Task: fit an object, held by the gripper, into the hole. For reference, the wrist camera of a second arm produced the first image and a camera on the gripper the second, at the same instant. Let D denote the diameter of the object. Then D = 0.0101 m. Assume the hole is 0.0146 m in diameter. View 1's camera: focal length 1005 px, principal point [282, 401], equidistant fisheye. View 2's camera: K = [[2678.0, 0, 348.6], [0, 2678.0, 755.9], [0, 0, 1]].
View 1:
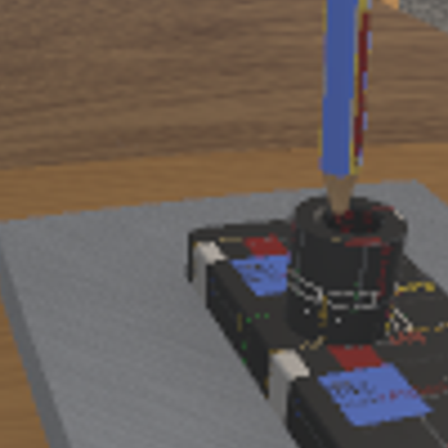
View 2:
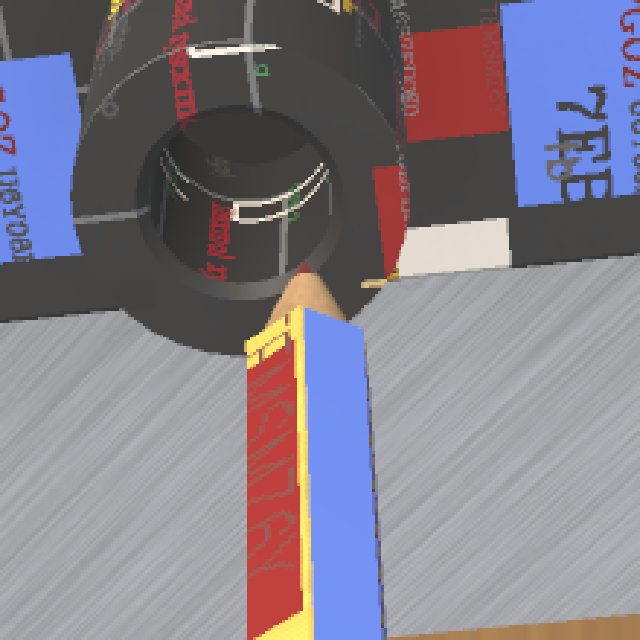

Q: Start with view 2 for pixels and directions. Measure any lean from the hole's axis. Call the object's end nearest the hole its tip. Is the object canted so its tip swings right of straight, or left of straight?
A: Left
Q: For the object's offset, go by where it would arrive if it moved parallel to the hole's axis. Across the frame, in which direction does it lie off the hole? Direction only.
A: right
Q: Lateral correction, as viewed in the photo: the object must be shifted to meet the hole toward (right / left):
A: Left
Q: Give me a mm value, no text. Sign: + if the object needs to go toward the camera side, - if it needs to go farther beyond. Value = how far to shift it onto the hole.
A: 4.4
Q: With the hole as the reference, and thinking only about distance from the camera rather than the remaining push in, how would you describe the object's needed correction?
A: Closer to the camera
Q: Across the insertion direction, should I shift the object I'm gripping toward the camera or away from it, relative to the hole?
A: I should shift it toward the camera.
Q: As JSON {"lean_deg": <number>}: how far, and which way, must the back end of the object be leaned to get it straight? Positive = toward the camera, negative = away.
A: {"lean_deg": 4}
